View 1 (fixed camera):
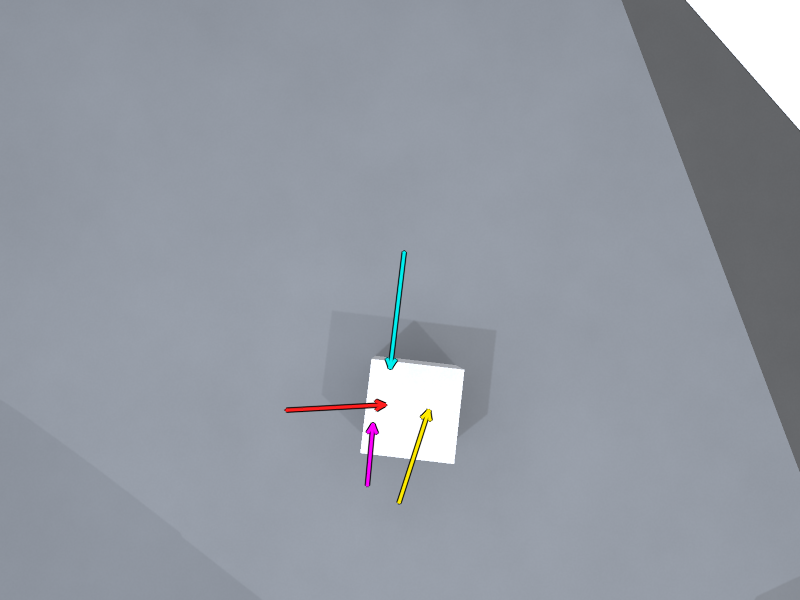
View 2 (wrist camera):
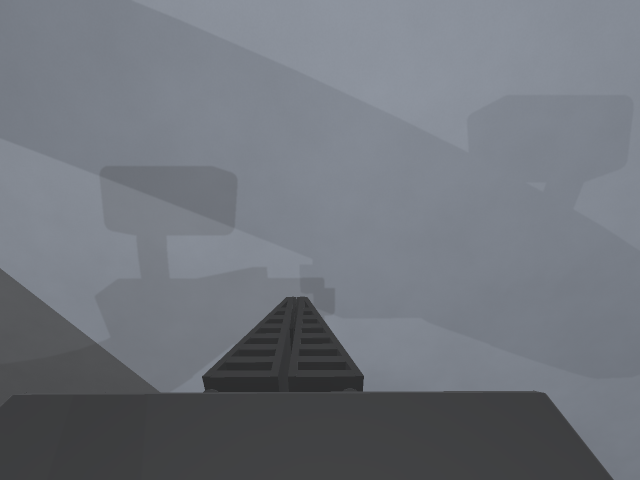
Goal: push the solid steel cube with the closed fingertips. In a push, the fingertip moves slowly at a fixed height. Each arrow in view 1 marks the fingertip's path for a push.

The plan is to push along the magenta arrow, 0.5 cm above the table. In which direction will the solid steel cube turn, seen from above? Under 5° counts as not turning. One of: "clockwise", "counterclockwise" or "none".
clockwise
